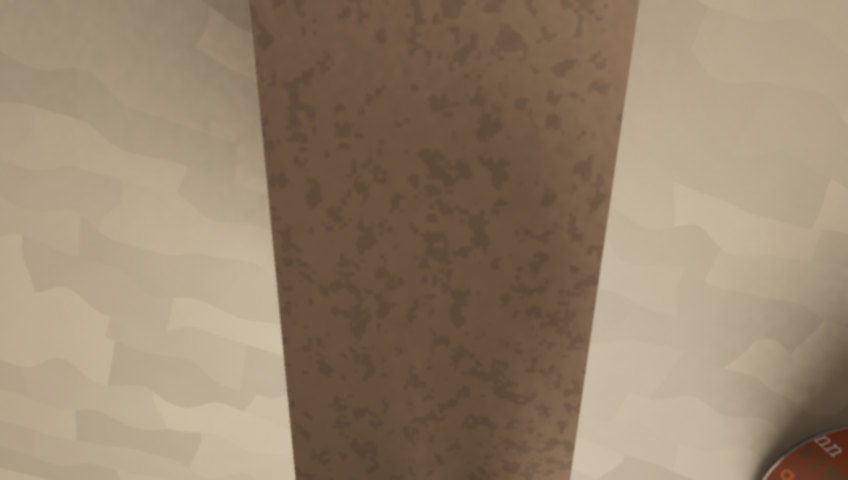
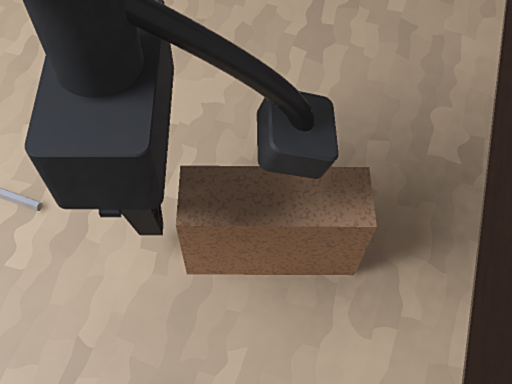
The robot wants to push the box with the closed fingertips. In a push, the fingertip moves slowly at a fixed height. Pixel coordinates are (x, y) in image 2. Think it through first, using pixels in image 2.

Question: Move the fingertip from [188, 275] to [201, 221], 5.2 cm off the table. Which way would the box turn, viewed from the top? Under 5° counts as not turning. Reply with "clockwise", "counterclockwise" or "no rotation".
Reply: Center of mass: [272, 223]
Looking along the push, its line passes 5.2 cm left of the center of mass.
Pushing on the left turns it clockwise.
Answer: clockwise
